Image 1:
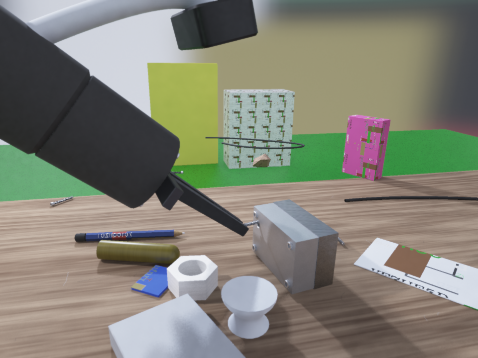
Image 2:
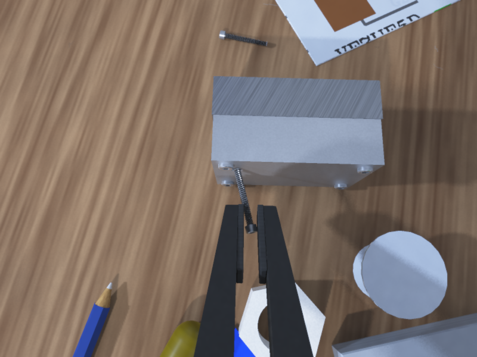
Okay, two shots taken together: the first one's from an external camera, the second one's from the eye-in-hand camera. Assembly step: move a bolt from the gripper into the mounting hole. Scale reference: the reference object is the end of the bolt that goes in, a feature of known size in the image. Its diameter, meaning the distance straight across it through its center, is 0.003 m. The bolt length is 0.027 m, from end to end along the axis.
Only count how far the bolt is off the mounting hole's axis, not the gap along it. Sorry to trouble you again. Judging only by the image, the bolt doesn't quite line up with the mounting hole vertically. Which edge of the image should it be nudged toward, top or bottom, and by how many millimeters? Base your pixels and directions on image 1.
Bottom, 2.6 mm
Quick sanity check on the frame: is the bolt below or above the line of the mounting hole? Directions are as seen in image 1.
Above
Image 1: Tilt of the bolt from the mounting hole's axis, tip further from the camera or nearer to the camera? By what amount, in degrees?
15° further
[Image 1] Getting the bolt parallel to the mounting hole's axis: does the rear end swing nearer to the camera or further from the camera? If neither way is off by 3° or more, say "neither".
Further
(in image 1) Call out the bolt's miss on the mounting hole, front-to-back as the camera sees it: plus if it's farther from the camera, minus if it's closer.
-1.6 mm
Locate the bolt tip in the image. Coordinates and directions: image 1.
(257, 221)
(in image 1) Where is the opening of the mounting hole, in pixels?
(258, 225)
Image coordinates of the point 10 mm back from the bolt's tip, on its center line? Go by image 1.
(248, 224)
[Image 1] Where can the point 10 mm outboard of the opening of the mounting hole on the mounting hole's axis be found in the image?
(247, 227)
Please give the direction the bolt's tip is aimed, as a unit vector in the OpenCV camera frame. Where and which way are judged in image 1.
[0.79, -0.11, 0.60]
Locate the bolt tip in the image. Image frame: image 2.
(236, 169)
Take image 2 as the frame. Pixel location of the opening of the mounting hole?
(236, 169)
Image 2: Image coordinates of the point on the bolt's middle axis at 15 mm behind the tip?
(245, 203)
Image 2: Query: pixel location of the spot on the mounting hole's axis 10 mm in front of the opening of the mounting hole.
(236, 193)
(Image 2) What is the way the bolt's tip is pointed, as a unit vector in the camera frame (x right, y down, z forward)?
[-0.22, -0.92, 0.31]
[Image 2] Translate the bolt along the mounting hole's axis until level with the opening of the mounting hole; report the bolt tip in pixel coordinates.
(237, 168)
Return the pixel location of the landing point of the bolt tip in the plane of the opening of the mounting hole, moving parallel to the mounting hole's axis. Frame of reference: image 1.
(258, 221)
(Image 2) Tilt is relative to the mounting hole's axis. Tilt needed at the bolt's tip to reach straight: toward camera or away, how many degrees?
Toward, 5°
